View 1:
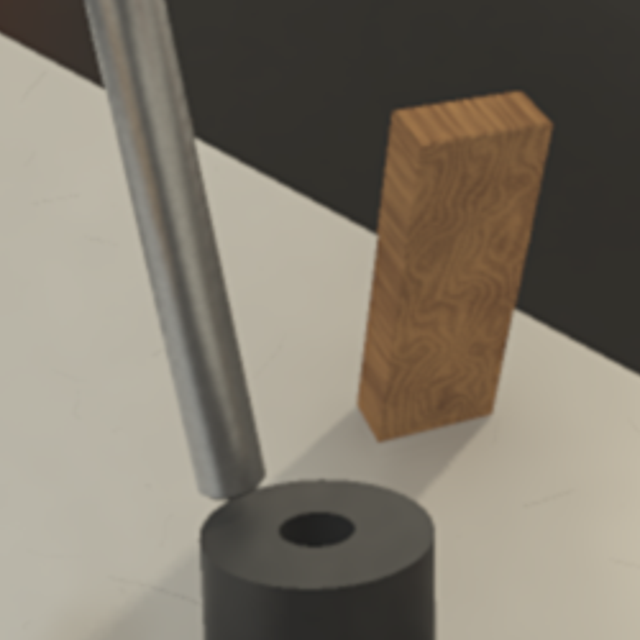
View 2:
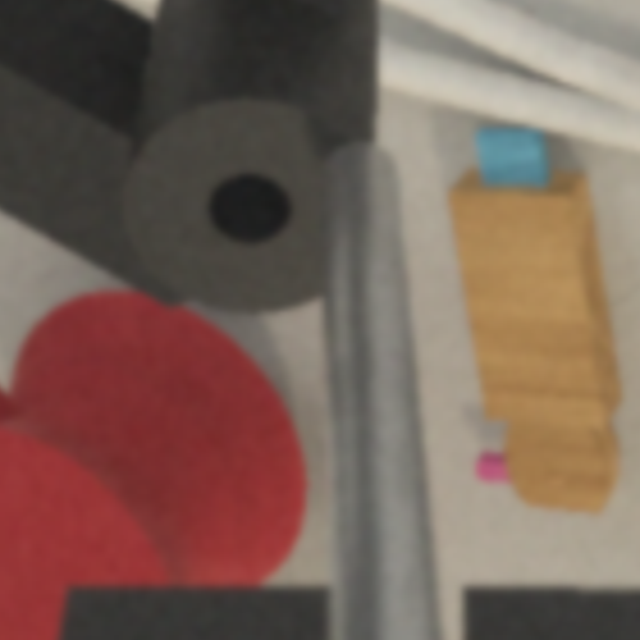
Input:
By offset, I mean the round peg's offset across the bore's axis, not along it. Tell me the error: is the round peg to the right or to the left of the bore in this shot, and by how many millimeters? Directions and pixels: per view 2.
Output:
To the right, 7.0 millimeters

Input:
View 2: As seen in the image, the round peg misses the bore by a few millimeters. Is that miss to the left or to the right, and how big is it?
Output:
To the right, 7.0 mm

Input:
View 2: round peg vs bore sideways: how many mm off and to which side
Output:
7.0 mm, right

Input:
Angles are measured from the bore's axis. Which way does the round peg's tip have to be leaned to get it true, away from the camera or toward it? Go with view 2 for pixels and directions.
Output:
Toward

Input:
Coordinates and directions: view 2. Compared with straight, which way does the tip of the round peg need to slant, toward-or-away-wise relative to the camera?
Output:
Toward the camera

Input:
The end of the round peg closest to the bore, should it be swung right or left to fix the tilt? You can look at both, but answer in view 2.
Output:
It should be swung right.

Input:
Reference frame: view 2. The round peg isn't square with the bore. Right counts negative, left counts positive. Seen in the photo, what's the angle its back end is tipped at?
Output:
-1.5°

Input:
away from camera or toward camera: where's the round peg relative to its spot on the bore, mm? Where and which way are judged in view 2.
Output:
toward camera, 3.7 mm

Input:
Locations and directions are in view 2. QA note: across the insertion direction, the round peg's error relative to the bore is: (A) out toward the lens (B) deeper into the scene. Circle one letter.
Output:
A

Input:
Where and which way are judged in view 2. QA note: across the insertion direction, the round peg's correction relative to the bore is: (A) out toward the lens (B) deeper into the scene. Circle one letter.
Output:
B
